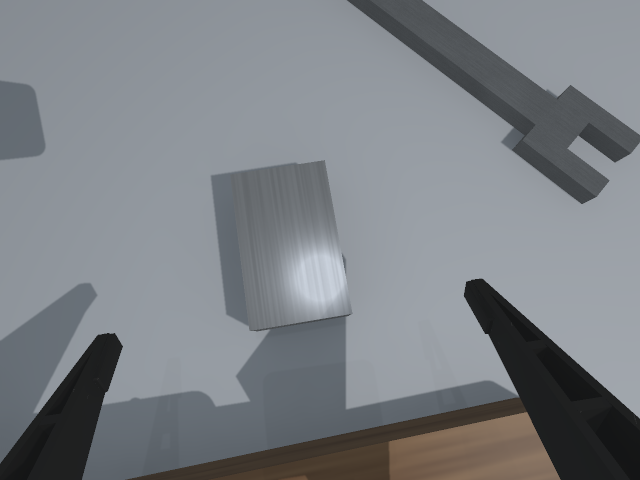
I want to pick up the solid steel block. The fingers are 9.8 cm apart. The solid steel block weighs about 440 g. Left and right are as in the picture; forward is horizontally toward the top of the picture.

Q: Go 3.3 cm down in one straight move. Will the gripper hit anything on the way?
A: No.
